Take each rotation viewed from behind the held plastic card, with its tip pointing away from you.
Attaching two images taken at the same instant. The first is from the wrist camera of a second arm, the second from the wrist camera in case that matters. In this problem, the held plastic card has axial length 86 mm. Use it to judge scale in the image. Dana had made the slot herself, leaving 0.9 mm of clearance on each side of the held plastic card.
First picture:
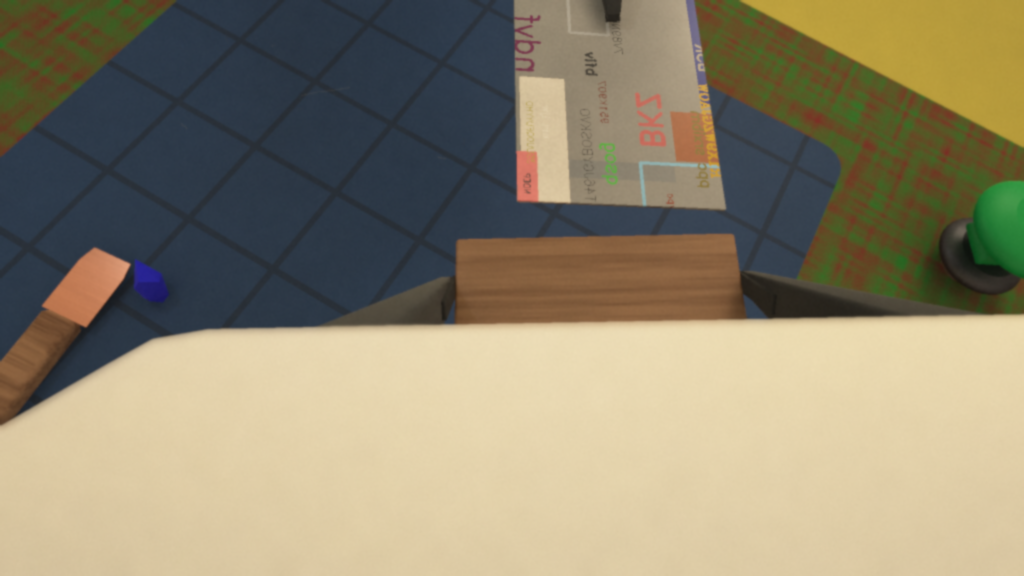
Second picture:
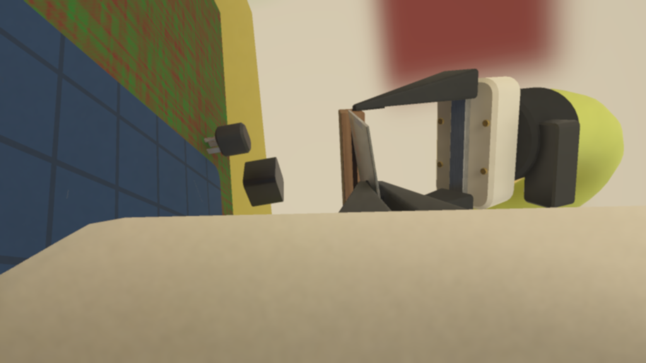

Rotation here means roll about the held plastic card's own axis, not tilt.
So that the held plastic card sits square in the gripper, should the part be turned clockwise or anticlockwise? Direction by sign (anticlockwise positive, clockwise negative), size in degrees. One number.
-9.4
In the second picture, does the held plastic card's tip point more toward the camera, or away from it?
away
